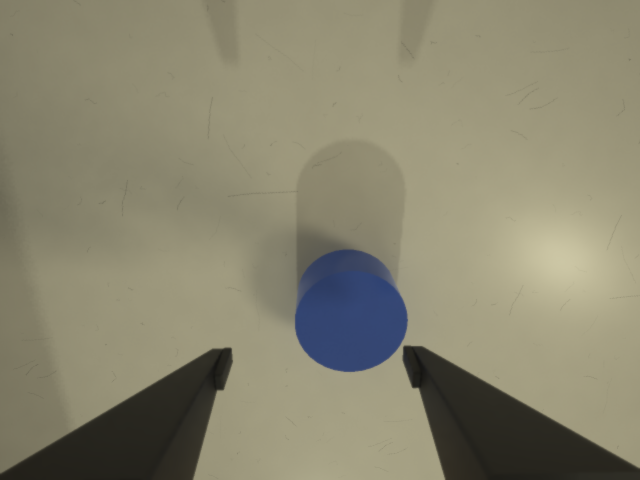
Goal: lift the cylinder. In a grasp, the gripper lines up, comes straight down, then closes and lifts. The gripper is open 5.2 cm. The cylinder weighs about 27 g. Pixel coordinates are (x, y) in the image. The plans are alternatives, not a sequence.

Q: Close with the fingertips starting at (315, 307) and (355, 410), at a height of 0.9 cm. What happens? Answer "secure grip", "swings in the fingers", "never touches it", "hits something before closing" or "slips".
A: hits something before closing

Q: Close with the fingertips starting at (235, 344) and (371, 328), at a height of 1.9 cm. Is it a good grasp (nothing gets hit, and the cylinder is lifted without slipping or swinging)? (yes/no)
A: no

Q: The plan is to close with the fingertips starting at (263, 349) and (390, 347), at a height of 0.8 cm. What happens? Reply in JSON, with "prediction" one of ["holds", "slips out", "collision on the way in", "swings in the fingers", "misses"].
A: {"prediction": "slips out"}

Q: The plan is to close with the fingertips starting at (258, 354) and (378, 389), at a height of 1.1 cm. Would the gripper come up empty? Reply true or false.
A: true

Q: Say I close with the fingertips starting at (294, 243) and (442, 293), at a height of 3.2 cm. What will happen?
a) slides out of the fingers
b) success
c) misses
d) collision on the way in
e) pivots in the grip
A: c

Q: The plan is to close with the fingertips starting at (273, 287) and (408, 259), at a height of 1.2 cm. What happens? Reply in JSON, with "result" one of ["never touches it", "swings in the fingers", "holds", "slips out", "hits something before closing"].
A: {"result": "slips out"}
